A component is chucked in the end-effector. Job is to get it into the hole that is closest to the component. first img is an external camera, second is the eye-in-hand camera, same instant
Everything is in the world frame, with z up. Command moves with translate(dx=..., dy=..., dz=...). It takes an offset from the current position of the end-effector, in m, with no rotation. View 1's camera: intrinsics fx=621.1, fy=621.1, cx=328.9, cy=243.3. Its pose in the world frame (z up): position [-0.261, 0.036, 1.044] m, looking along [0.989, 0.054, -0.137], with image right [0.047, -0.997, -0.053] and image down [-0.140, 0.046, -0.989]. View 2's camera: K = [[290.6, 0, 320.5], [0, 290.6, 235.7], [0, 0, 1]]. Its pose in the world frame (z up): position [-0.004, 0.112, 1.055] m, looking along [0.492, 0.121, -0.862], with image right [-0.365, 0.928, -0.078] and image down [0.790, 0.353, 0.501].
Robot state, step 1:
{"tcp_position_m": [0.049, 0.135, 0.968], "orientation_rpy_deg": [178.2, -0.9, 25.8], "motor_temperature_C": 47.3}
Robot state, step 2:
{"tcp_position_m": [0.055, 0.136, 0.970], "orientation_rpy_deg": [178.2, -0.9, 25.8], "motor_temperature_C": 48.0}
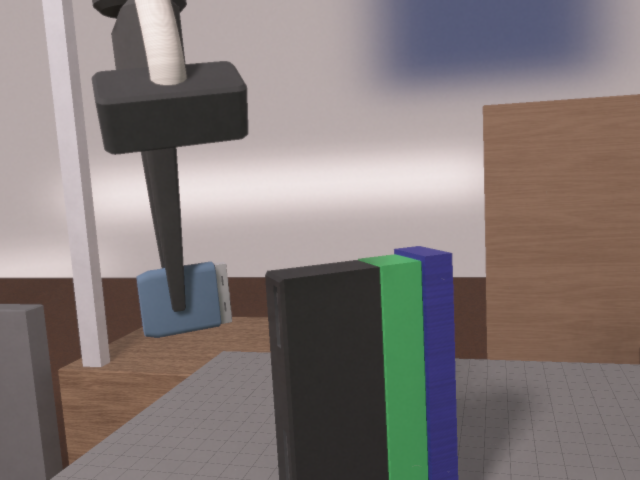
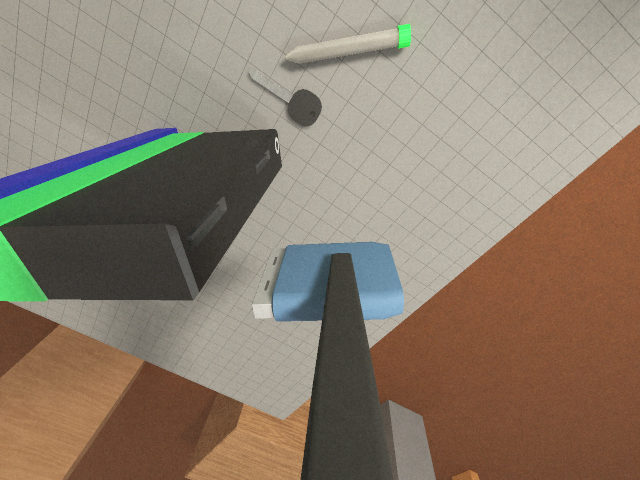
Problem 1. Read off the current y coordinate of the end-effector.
0.136

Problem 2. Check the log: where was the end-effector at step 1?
[0.049, 0.135, 0.968]

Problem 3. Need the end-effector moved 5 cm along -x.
translate(dx=-0.050, dy=0.000, dz=0.000)
